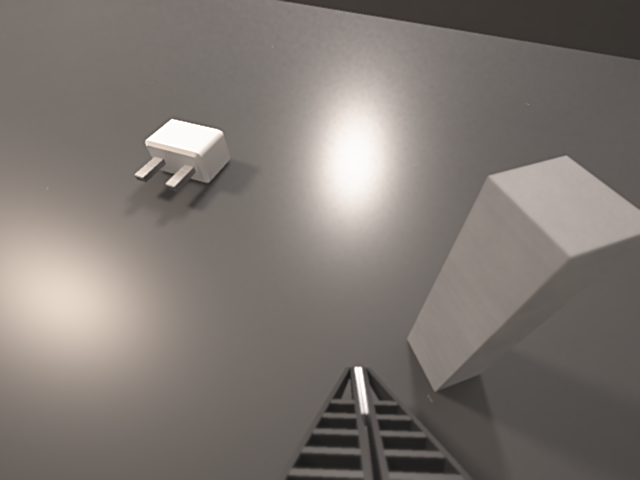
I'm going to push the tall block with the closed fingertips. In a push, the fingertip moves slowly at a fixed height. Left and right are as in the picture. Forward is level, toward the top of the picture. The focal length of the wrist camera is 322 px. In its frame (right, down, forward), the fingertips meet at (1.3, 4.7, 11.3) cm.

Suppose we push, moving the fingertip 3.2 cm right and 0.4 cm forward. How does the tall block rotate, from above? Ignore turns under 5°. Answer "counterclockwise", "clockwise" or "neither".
counterclockwise

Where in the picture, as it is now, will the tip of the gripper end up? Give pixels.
(447, 359)
